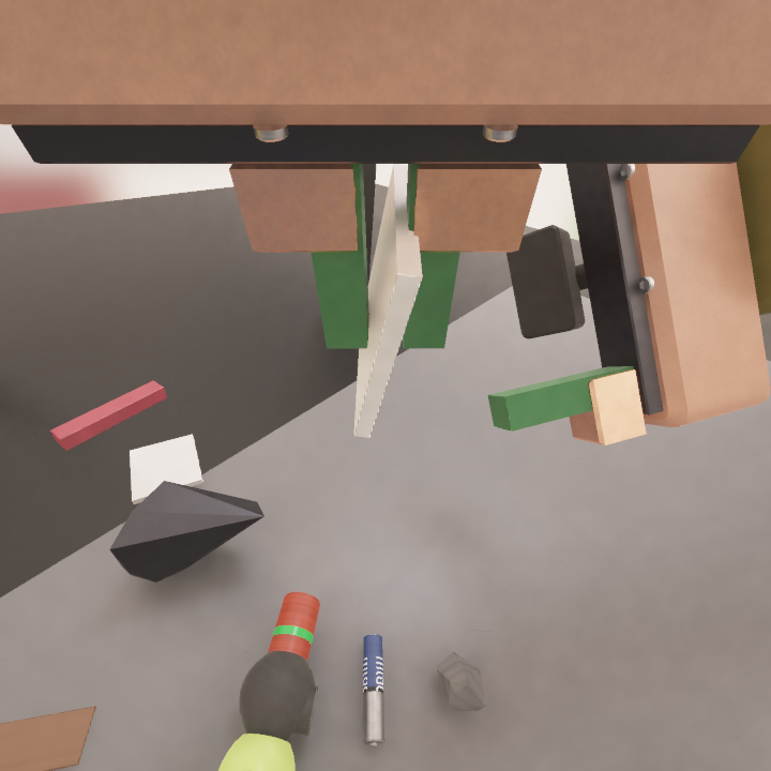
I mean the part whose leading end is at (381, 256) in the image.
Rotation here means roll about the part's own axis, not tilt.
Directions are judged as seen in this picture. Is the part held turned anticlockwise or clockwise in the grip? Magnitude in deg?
clockwise, 11.7°

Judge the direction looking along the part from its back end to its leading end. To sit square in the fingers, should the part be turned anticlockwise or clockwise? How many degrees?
anticlockwise, 11.7°
